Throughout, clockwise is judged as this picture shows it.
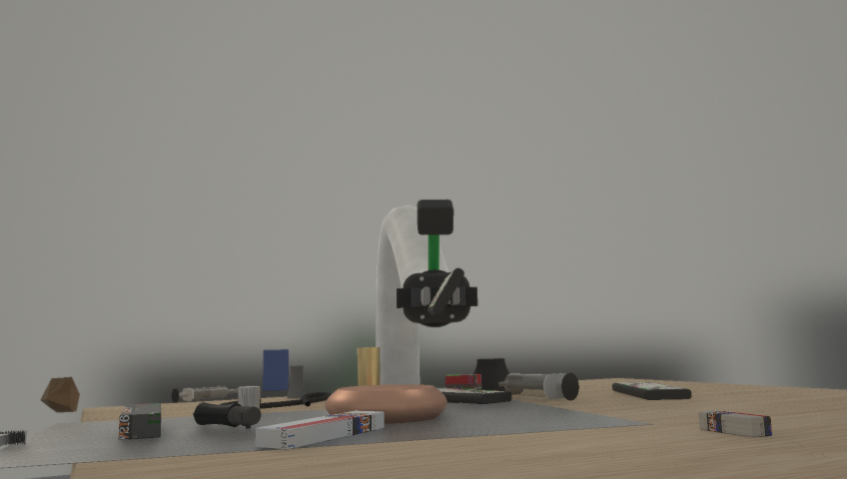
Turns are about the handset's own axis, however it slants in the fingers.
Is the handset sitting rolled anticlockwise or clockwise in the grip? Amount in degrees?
31° clockwise
